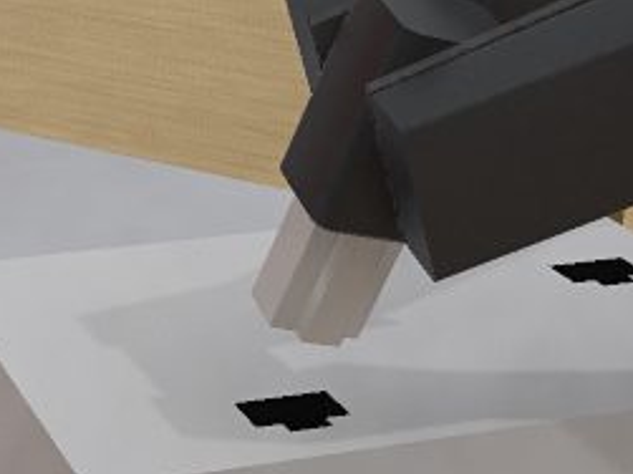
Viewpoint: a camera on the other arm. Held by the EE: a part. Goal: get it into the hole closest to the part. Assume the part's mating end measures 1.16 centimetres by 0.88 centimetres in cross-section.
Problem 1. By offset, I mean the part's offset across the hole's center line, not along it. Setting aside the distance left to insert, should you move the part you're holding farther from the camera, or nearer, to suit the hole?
Farther
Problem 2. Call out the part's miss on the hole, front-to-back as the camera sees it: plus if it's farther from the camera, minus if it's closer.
-1.4 mm
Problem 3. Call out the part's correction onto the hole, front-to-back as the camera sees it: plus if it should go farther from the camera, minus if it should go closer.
+1.4 mm
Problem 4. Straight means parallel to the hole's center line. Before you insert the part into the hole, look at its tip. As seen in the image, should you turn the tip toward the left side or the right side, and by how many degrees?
The right side, 19 degrees
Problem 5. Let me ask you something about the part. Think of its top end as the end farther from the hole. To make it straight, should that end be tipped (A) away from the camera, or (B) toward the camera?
A
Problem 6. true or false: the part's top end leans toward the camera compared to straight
true
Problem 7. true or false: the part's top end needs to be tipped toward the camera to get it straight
false
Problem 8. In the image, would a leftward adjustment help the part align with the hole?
Yes
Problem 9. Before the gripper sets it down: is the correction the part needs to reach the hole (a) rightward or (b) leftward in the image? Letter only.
b
